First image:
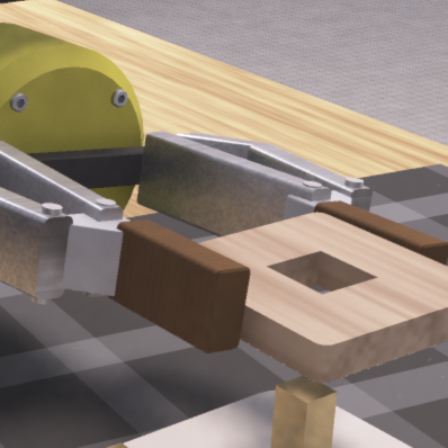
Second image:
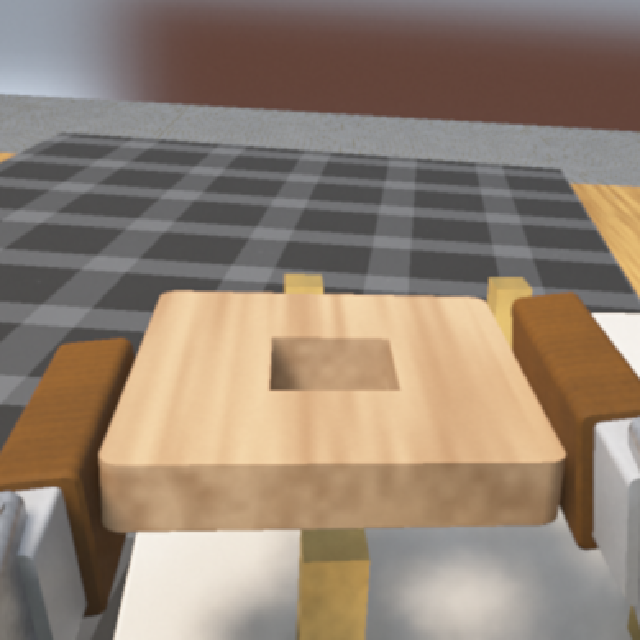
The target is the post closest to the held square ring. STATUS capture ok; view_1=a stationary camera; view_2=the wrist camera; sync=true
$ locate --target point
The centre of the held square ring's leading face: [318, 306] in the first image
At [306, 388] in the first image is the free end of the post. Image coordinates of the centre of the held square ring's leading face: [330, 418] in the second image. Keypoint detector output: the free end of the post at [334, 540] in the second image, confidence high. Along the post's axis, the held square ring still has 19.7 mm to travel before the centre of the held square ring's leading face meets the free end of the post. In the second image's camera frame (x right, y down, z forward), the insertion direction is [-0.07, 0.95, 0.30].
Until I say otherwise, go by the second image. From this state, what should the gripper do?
It's lined up and straight, so push it straight on.
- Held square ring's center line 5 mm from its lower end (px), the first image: [320, 286]
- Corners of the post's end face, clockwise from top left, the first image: [275, 385], [305, 374], [337, 391], [307, 403]
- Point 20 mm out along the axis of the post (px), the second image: [340, 416]
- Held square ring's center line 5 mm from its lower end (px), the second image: [332, 385]
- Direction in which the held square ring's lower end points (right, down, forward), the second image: [-0.07, 0.95, 0.30]
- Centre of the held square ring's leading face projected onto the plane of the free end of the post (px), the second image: [324, 541]
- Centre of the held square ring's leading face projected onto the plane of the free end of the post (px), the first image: [310, 386]
